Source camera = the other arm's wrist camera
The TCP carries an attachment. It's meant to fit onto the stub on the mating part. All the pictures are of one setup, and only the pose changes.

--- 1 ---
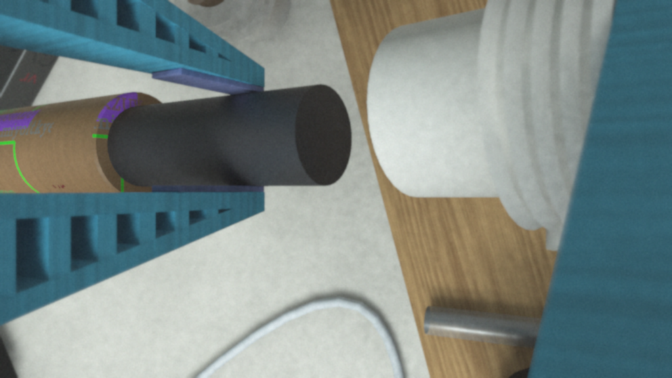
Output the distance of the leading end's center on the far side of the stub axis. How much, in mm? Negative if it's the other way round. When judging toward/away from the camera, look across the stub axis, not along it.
2.1

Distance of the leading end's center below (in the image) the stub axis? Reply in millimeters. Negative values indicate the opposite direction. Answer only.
-3.3

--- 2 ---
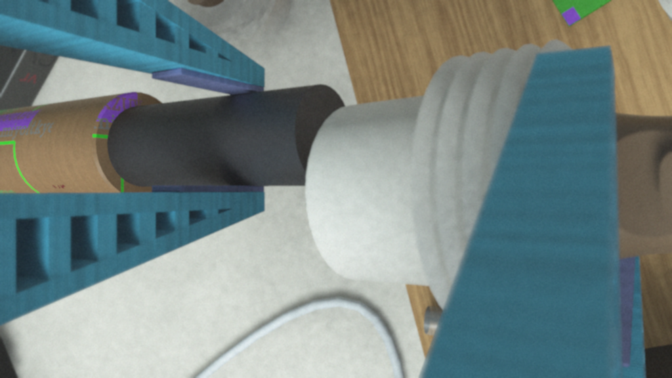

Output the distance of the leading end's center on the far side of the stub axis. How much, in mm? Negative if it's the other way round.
-6.9

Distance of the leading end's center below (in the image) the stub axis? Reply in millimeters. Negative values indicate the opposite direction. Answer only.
11.5

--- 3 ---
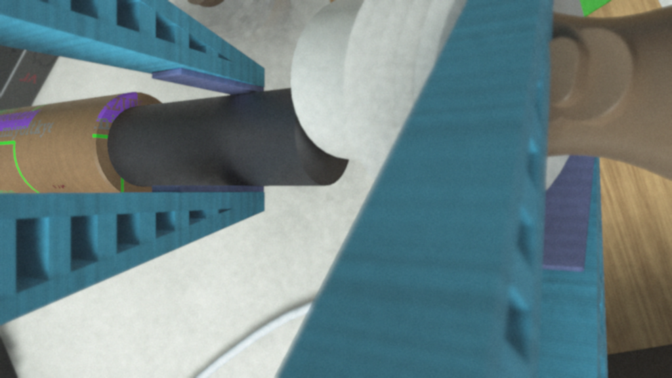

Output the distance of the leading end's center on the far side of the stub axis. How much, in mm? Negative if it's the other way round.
4.2

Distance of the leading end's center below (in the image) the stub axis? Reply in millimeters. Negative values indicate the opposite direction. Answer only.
-10.7

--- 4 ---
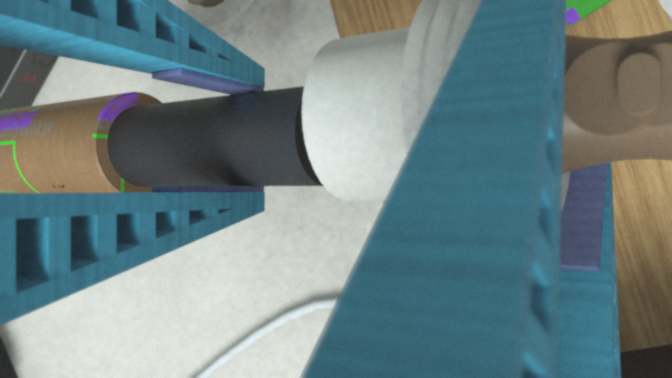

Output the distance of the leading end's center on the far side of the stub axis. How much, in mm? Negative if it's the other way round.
0.5

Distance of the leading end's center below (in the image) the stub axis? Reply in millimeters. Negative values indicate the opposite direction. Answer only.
-2.6

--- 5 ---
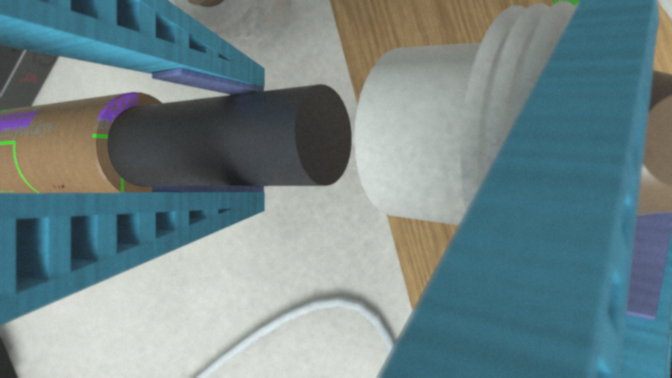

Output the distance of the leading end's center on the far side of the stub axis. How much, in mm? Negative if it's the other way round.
2.0

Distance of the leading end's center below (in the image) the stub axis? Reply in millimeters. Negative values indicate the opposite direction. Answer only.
0.5

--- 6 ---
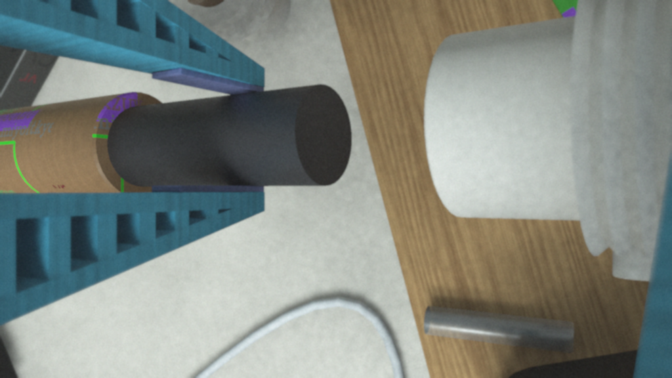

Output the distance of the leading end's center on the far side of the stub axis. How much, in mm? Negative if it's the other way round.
0.0

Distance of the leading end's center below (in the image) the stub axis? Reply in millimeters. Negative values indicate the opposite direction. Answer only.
0.0

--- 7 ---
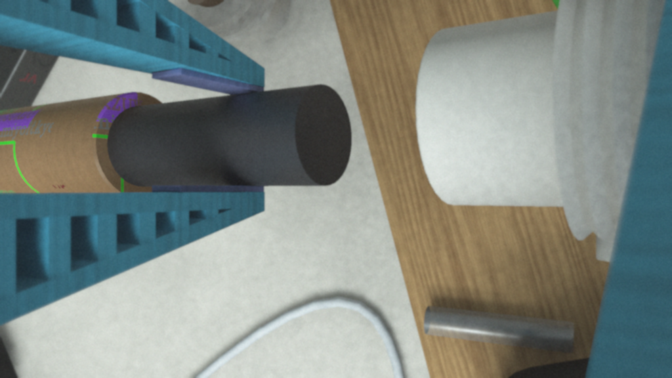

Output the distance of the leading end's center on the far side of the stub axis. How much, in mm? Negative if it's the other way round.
3.1

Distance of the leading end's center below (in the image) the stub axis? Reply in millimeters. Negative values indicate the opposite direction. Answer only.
-1.7

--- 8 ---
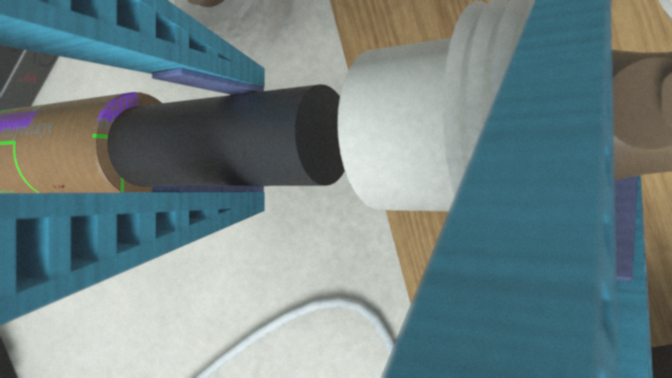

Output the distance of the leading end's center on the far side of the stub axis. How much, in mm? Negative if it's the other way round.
4.8

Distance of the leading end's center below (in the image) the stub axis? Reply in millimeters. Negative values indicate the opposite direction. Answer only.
-0.3
